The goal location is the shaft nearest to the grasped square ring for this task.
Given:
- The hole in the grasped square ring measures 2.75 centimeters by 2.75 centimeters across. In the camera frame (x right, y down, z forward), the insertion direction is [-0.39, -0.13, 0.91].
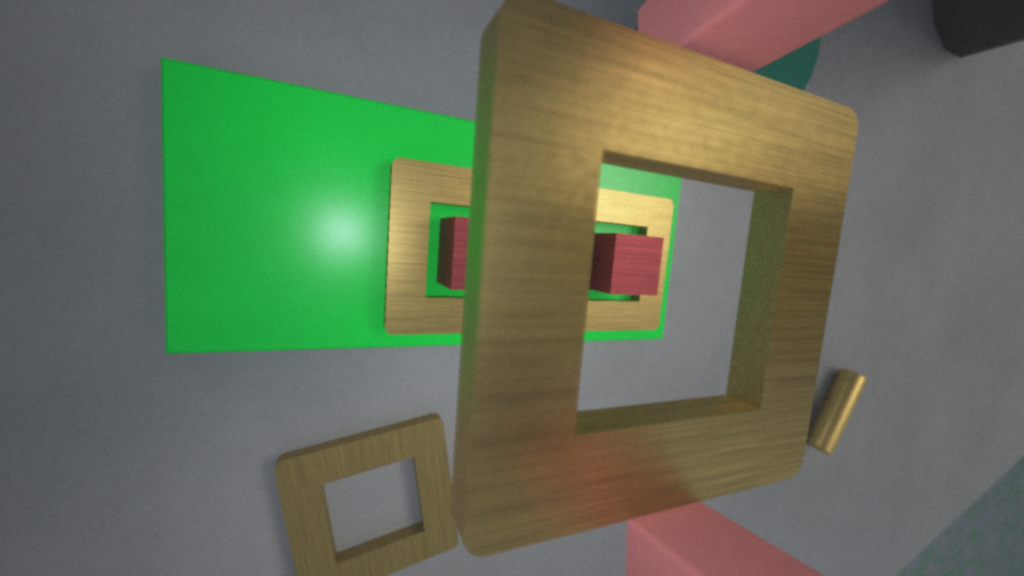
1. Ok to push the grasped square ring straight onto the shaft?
Yes. It's lined up and straight, so slide it straight on.

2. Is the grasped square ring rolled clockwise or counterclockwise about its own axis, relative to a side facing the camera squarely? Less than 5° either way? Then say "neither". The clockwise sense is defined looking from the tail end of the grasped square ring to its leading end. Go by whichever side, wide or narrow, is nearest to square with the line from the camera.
counterclockwise
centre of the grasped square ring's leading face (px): [660, 293]
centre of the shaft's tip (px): [487, 255]
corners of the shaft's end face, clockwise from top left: [455, 216], [522, 223], [517, 291], [450, 289]
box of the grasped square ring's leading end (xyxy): [448, 13, 818, 526]
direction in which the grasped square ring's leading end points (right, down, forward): [-0.39, -0.13, 0.91]
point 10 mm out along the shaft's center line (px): [501, 257]
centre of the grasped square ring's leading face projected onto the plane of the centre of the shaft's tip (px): [483, 259]
